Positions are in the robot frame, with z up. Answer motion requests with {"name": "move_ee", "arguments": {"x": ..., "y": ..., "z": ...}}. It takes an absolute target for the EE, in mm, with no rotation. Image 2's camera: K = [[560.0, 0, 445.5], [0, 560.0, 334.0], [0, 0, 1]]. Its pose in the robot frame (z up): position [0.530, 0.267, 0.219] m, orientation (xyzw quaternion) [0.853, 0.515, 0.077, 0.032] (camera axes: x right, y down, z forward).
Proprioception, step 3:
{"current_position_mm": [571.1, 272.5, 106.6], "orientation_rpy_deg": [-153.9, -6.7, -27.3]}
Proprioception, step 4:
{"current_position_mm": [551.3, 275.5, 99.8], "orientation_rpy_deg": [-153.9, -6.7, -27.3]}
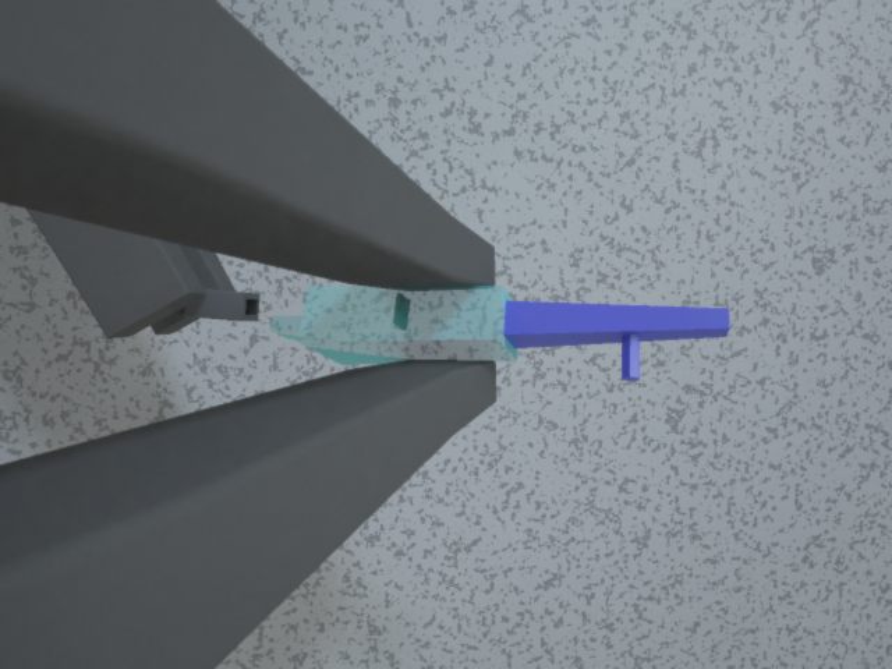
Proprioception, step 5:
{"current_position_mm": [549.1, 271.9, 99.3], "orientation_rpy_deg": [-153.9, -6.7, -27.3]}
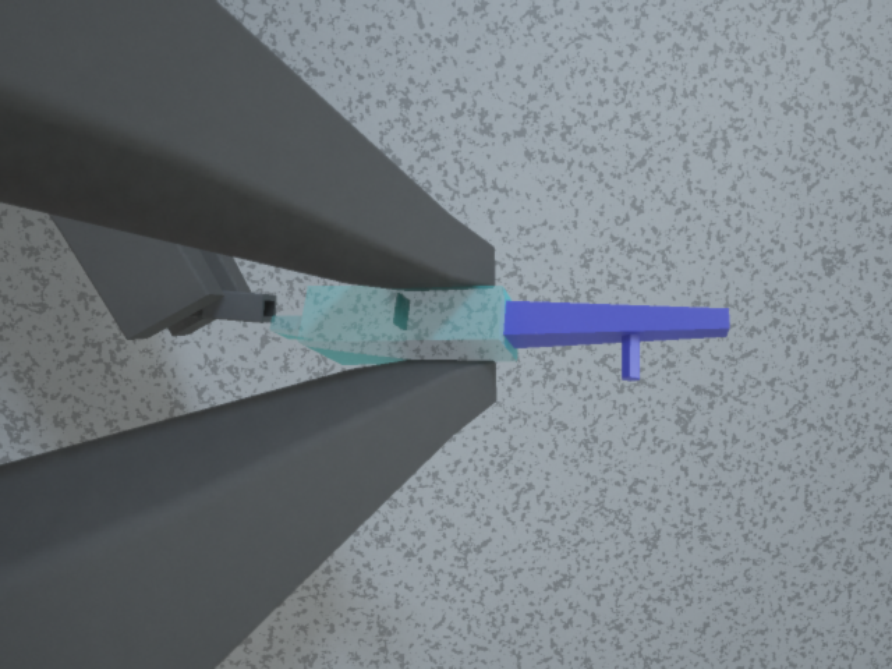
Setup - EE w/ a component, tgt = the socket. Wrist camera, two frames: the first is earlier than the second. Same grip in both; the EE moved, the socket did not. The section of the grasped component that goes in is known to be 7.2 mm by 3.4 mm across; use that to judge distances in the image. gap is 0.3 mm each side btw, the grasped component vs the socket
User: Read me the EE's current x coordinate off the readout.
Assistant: 549.1

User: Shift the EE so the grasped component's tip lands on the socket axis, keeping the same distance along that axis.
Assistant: {"name": "move_ee", "arguments": {"x": 545.9, "y": 274.3, "z": 96.1}}
